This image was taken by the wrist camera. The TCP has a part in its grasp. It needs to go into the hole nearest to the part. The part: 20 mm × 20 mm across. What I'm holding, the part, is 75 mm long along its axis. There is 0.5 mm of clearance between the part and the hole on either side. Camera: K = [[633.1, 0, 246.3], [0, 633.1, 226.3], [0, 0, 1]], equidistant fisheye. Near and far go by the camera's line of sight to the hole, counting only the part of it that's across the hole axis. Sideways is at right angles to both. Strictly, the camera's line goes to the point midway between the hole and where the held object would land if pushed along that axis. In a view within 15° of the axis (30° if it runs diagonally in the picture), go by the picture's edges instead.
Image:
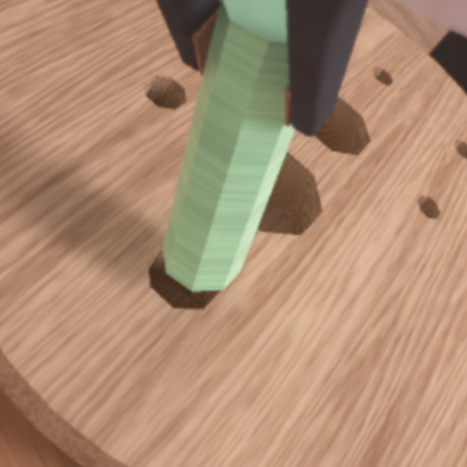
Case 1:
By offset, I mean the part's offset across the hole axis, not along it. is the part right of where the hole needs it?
yes

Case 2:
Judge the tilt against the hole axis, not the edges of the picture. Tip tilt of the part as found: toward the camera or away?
As found, the tip is tilted 3° toward the camera.

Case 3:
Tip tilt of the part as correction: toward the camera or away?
As correction, the tip should be tilted 3° away from the camera.

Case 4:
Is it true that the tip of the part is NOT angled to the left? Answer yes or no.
yes

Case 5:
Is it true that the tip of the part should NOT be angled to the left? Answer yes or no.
no

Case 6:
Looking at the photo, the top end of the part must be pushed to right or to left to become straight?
right
